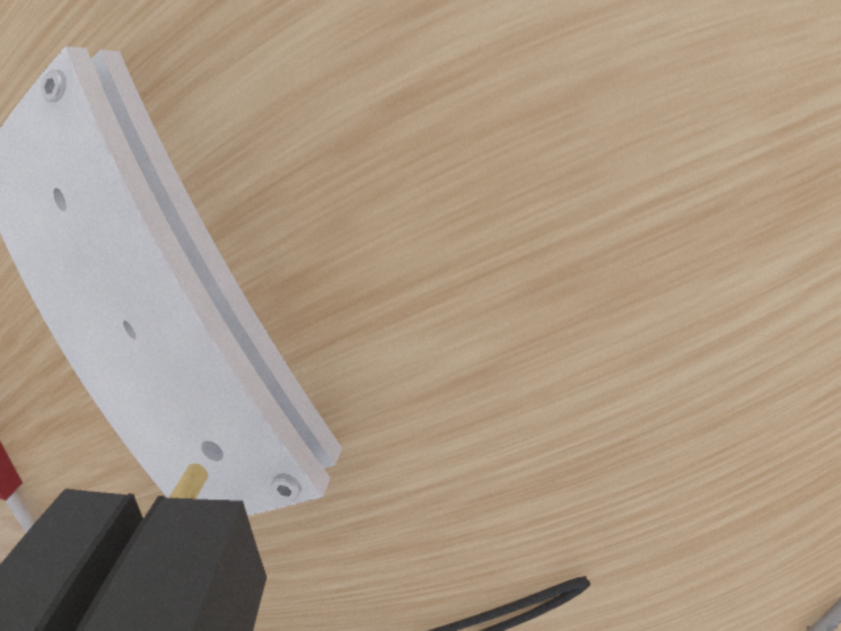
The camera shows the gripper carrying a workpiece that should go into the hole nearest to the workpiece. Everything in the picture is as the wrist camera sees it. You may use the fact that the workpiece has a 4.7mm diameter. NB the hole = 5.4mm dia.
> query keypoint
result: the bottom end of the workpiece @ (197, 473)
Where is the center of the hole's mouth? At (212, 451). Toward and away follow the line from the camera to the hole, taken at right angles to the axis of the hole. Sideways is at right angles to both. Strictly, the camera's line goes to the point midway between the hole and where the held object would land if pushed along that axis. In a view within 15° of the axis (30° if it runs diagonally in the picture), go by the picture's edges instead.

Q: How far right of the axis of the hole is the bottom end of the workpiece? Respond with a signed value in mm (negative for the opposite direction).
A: 0
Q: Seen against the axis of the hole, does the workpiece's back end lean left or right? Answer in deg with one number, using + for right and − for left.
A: +3.0
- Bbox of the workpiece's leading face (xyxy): [186, 463, 208, 482]
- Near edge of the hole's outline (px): (217, 444)
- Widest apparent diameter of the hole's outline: 26 px
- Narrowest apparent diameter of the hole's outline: 16 px
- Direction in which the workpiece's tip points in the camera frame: [-0.07, -0.27, 0.96]
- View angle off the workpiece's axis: 41.3°
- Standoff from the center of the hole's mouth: 7 mm
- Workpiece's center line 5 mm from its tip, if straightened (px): (186, 488)
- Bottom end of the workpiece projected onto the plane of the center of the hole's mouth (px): (212, 452)
